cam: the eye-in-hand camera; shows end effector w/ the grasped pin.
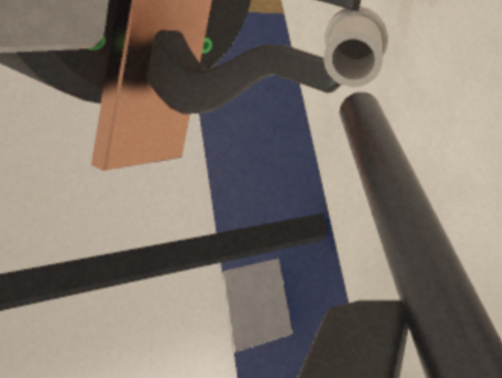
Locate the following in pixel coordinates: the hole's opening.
[353, 59]
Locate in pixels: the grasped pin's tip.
[360, 110]
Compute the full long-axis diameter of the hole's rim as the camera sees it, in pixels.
43 px
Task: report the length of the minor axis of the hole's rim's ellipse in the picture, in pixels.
41 px
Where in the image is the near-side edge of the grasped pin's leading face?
[362, 91]
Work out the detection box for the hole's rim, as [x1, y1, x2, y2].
[331, 38, 375, 79]
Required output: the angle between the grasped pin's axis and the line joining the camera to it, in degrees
25°
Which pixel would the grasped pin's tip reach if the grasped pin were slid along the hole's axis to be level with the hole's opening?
[362, 77]
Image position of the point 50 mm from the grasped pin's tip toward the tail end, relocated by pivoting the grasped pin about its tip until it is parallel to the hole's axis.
[344, 308]
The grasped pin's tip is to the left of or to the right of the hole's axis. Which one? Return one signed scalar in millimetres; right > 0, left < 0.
2
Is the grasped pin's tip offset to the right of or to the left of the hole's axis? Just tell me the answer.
right
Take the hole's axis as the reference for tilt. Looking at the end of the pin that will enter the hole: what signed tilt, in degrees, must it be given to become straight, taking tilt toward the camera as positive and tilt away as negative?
-2°
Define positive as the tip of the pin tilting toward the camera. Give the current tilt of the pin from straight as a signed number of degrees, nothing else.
2
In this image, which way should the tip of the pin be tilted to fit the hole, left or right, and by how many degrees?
Right, 11 degrees
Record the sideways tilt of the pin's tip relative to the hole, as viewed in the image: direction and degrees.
Left, 11°
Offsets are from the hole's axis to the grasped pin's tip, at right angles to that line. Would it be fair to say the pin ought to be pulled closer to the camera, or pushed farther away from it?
pulled
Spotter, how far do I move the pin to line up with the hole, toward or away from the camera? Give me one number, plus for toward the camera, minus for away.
+4 mm
